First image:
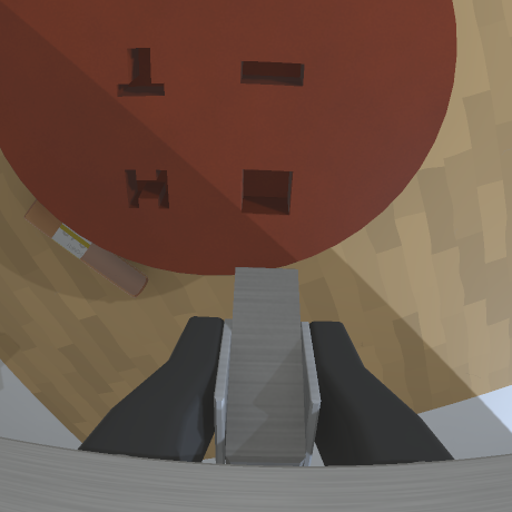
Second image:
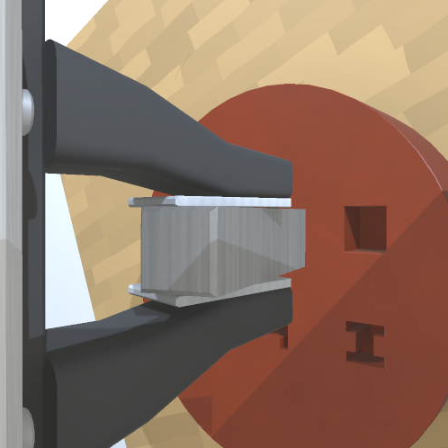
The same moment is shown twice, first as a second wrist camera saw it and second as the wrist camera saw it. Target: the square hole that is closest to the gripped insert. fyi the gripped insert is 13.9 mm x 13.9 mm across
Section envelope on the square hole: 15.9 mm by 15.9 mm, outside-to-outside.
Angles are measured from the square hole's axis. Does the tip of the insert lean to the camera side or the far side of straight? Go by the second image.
It leans to the far side, by 14°.
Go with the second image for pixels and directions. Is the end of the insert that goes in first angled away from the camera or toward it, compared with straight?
away
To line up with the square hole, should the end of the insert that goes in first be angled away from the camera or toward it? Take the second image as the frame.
toward
